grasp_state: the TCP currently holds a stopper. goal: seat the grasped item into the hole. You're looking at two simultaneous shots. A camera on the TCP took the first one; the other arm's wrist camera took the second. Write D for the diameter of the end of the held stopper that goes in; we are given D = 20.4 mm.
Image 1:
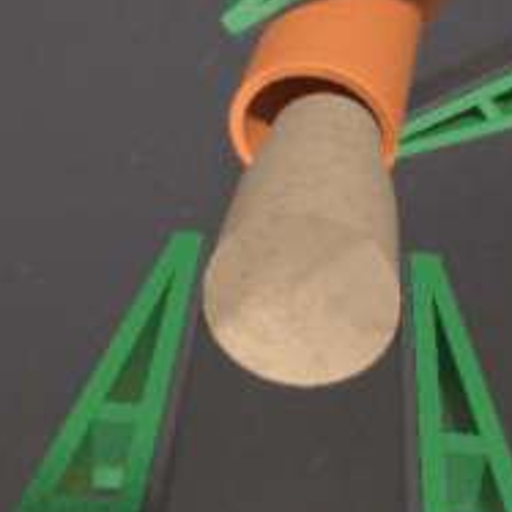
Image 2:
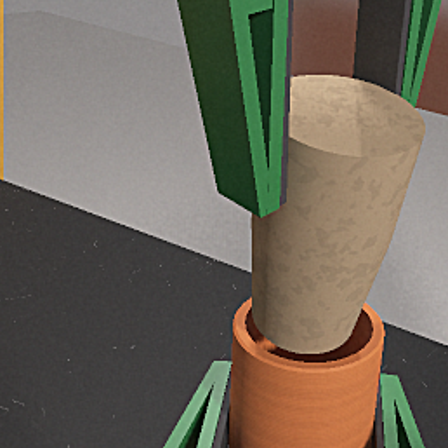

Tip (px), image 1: (325, 146)
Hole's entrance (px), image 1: (312, 135)
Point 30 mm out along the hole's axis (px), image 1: (264, 287)
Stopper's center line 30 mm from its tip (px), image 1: (306, 267)
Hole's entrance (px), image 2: (309, 322)
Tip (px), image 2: (303, 314)
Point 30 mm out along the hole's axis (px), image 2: (323, 147)
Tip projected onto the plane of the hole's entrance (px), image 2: (302, 330)
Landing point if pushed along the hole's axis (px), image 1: (329, 134)

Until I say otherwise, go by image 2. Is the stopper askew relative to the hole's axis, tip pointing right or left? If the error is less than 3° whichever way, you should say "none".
Left

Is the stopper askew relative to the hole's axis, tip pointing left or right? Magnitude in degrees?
Left, 5°

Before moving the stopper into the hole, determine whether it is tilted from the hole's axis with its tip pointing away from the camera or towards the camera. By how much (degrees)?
Away, 11°

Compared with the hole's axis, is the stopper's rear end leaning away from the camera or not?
No

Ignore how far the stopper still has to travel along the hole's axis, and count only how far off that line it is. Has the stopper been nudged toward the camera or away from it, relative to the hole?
Toward it

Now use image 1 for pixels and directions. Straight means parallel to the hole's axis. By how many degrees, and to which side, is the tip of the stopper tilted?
3° to the left

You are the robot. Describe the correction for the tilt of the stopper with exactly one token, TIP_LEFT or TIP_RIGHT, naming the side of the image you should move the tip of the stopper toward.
TIP_RIGHT
